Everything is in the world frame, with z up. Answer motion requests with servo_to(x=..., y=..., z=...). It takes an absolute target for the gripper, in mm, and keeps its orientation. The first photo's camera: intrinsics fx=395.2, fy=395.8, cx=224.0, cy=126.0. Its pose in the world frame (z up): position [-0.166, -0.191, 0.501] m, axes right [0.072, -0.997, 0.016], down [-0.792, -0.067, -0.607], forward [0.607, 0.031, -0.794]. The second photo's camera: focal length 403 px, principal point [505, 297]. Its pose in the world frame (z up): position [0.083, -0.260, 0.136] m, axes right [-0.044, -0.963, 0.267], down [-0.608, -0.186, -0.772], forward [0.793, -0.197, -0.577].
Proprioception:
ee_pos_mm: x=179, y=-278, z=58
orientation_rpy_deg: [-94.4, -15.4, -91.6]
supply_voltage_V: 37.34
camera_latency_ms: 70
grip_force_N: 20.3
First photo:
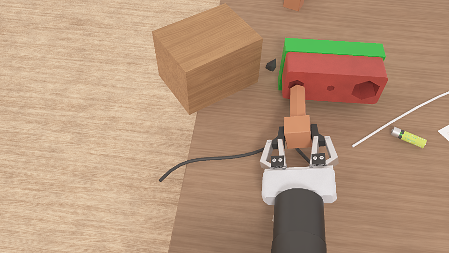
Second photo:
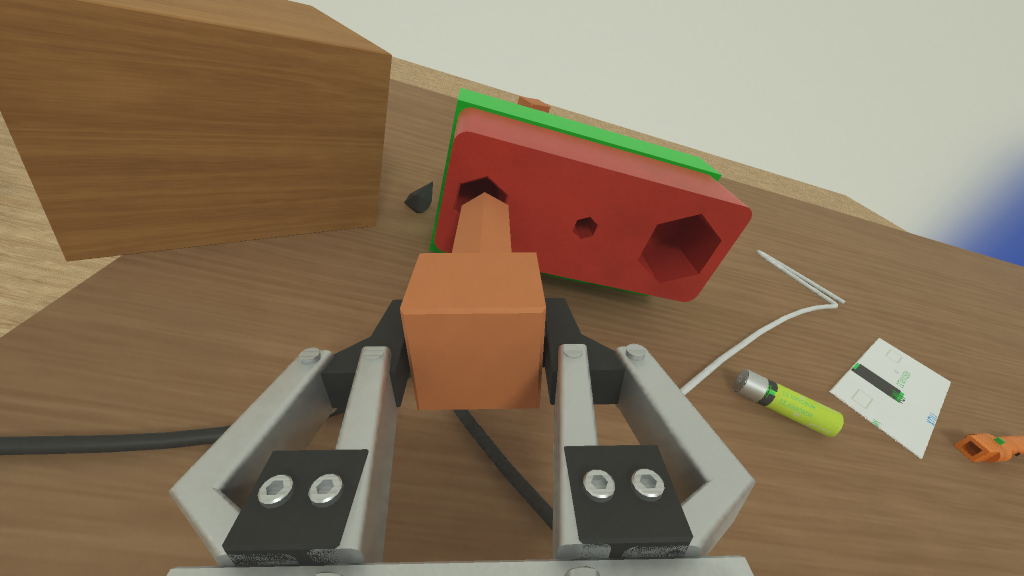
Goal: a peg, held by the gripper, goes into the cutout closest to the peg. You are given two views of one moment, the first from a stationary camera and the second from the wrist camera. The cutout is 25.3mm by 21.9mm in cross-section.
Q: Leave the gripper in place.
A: servo_to(x=179, y=-278, z=58)

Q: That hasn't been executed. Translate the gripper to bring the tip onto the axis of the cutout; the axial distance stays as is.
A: servo_to(x=179, y=-275, z=62)
